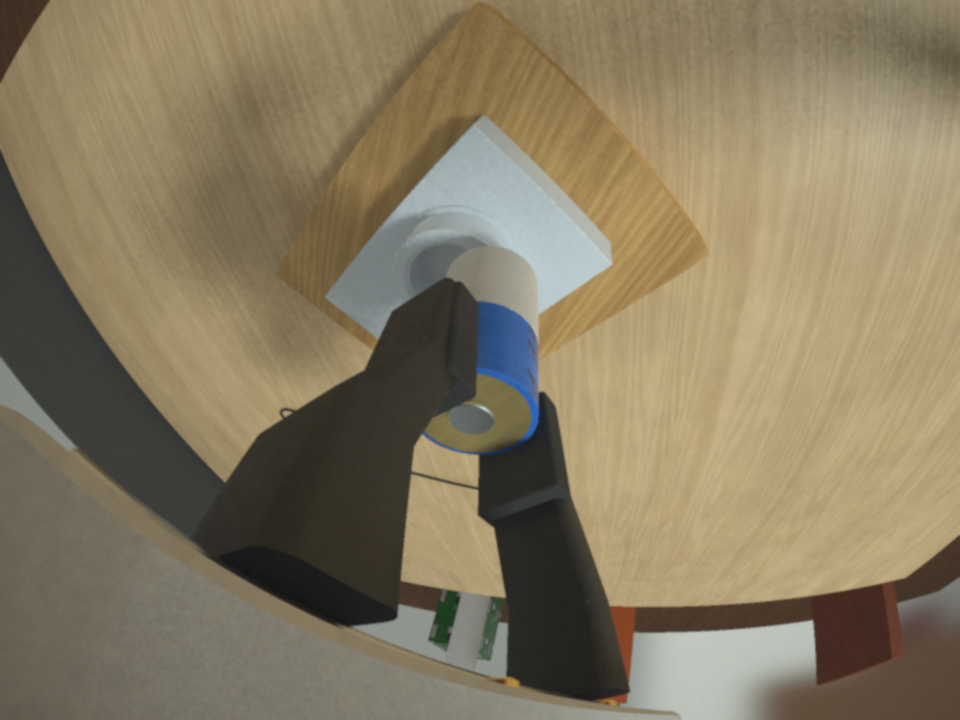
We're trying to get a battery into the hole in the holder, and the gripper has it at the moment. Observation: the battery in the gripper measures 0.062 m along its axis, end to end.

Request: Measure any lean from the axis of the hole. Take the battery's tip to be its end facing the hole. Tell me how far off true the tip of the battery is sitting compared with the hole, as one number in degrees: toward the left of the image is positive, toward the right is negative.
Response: 5°
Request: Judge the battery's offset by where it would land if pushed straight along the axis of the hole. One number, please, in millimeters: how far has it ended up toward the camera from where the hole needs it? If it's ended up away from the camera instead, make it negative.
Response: +14.5 mm
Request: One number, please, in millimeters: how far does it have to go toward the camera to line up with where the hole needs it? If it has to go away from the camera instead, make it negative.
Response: -14.5 mm
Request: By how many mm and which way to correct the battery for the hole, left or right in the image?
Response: 14.8 mm left
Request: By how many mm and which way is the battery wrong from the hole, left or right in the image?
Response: 14.8 mm right
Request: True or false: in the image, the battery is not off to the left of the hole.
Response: True
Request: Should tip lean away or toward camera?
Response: toward
